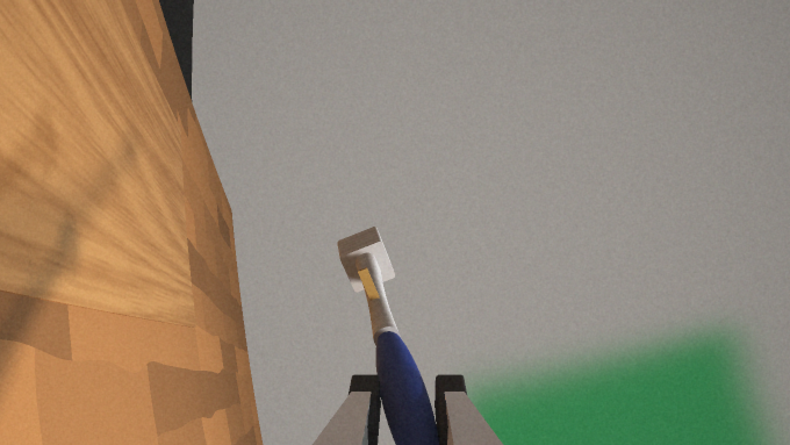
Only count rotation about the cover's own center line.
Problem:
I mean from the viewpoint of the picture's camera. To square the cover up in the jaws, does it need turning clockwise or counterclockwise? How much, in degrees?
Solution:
18° clockwise
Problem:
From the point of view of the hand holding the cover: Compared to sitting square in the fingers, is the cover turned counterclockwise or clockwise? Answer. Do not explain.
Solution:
Counterclockwise
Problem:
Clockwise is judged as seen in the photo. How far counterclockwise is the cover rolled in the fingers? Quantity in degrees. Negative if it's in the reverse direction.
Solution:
18
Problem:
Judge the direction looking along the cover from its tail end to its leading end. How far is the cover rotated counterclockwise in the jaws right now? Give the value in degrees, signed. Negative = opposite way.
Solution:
18
